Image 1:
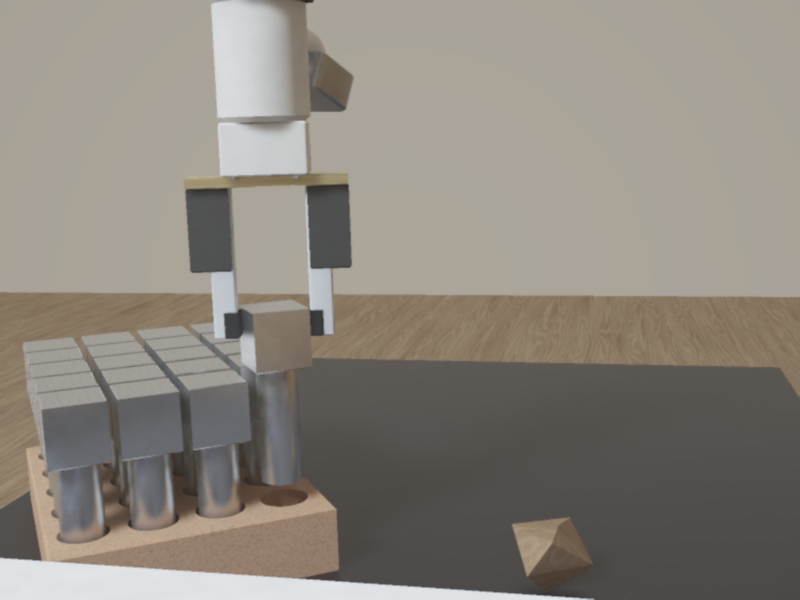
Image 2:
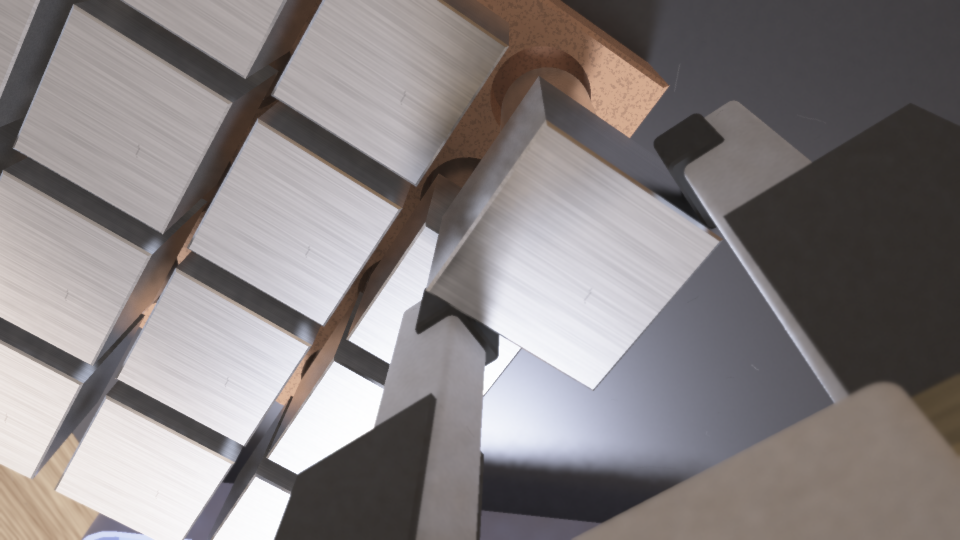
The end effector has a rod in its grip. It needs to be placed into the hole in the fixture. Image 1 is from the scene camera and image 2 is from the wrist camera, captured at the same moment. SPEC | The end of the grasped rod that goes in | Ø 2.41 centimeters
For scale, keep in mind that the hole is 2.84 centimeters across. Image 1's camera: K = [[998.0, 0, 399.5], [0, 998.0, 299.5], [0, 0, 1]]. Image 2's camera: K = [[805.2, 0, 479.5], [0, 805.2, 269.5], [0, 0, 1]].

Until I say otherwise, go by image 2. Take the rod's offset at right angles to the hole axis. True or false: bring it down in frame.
False
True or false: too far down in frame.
True
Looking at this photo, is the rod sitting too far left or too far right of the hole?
It's sitting too far right.
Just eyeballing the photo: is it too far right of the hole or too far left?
It's too far right.
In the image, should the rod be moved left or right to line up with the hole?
Left
